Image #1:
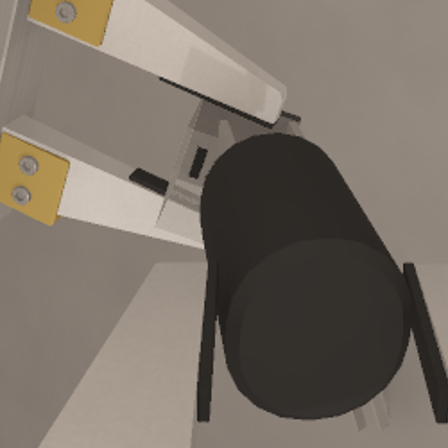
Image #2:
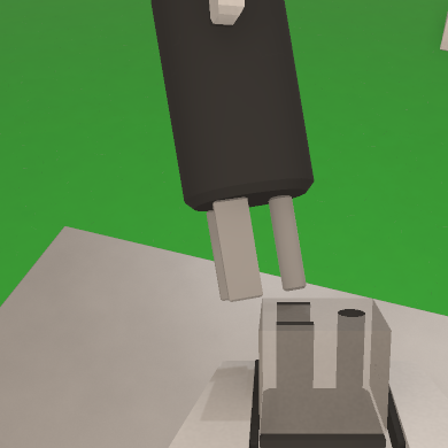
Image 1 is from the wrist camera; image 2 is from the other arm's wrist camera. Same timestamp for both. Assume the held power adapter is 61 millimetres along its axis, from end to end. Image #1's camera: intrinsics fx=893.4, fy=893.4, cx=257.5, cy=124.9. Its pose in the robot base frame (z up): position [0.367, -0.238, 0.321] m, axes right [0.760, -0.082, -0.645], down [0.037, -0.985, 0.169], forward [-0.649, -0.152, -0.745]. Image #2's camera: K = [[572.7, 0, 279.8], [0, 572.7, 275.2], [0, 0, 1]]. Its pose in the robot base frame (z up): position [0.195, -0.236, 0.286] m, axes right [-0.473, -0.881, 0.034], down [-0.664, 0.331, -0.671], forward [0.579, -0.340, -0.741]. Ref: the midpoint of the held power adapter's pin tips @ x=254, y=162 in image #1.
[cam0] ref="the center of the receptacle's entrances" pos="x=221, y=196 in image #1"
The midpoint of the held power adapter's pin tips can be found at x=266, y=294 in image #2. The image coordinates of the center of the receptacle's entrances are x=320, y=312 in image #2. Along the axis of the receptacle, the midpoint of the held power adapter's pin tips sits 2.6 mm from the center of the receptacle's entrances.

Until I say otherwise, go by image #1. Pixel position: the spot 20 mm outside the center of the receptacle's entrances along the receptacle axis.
x=203, y=250

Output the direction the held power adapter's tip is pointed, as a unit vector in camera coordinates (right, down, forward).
[-0.14, -0.32, 0.94]

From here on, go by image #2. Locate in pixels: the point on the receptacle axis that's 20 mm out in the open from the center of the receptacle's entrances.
x=322, y=208

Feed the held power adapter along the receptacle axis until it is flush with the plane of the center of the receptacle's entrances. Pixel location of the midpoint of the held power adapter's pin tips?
x=266, y=307

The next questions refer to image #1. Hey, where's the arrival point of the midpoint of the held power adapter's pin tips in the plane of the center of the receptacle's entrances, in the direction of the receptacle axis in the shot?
x=256, y=156

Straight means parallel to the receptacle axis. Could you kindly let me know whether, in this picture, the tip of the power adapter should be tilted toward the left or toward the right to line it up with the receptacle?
The tip should be tilted toward the right.

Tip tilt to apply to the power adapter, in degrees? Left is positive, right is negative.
-13°

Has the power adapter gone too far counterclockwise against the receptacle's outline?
Yes

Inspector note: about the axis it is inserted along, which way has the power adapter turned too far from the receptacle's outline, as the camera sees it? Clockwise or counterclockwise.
counterclockwise

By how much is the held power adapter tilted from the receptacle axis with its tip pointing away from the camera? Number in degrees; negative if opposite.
9

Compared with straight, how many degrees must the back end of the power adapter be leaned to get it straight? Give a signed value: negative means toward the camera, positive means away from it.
+9°

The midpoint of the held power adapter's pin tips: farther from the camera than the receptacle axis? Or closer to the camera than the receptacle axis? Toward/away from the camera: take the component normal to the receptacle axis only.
closer

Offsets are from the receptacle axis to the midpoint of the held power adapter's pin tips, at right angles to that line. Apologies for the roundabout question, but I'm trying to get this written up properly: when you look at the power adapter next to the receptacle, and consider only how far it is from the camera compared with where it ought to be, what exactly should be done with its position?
Move it farther from the camera

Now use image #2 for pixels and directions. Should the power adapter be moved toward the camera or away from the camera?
toward the camera
